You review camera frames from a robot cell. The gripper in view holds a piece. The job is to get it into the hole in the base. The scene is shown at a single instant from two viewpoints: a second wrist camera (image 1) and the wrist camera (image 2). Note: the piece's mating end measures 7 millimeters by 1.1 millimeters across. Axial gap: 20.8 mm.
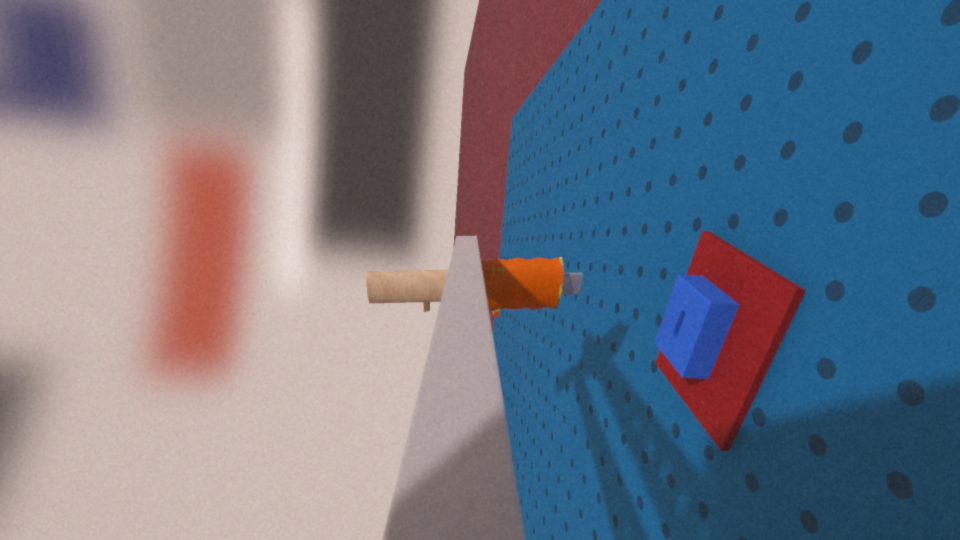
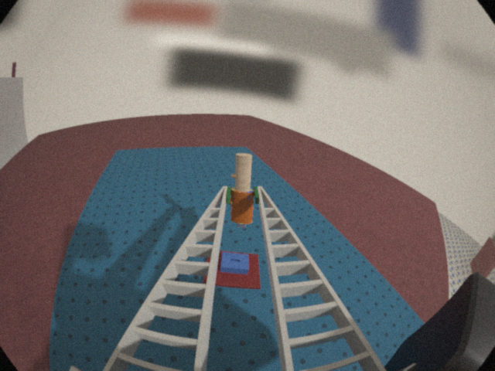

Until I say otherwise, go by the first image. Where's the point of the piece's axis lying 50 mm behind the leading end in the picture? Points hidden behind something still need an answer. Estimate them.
[394, 287]

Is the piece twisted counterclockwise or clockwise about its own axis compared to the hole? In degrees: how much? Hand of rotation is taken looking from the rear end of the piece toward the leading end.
Clockwise, 9°

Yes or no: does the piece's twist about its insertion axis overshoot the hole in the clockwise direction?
Yes

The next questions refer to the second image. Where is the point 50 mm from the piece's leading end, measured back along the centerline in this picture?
[243, 165]

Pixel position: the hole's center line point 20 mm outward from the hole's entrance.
[238, 243]

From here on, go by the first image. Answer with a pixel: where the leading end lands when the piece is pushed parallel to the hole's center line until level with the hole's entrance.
[651, 289]

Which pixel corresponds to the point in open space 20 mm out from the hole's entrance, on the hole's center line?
[602, 319]

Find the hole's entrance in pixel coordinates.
[678, 324]

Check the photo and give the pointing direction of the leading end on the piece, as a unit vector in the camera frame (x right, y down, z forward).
[1.00, -0.02, 0.10]

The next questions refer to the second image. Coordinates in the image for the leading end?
[241, 227]

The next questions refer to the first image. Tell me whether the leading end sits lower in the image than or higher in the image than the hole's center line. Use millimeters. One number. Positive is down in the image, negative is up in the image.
-9

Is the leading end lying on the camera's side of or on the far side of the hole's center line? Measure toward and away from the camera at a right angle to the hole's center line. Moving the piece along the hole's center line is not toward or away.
Far side

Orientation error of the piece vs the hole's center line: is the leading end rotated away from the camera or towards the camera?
Towards

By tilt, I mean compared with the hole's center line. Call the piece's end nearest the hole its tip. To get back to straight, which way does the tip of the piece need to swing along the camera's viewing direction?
Away from the camera

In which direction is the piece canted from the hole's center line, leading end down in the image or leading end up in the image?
Up

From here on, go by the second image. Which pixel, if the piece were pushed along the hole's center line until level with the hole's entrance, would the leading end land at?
[237, 245]

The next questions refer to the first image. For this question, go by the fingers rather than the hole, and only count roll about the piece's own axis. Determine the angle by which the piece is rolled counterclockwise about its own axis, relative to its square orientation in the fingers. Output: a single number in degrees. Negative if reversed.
-9

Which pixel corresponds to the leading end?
[580, 283]

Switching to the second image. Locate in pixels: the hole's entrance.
[235, 260]

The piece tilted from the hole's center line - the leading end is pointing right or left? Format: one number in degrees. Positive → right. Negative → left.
6
